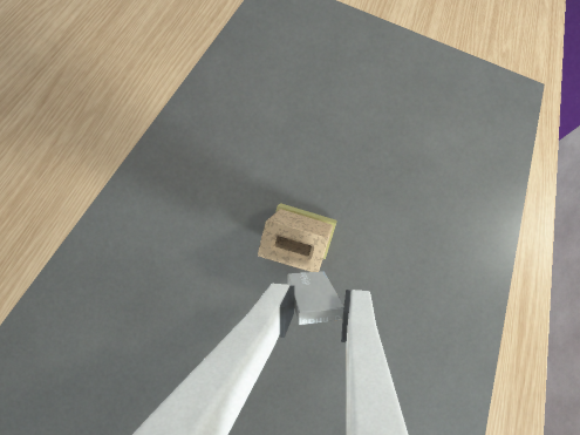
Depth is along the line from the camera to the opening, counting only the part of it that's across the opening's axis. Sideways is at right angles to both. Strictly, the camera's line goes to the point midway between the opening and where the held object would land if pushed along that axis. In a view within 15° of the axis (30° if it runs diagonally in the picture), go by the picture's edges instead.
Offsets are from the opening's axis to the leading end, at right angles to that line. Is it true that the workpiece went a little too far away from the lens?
Yes
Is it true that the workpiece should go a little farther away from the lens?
No
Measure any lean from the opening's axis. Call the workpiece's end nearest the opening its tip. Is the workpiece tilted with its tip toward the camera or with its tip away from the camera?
It's tilted 10° with its tip away from the camera.
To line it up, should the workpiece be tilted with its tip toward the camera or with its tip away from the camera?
Tilt it 10° with its tip toward the camera.
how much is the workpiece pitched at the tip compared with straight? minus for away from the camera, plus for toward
-10°
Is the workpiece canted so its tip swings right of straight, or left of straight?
Left
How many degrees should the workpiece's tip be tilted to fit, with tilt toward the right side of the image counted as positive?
17°
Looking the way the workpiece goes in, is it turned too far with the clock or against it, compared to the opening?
Against it
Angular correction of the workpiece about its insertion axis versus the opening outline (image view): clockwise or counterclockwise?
clockwise
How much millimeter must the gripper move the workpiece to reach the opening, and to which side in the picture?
14.4 mm to the left
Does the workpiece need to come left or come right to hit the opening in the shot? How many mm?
Left, 14.4 mm
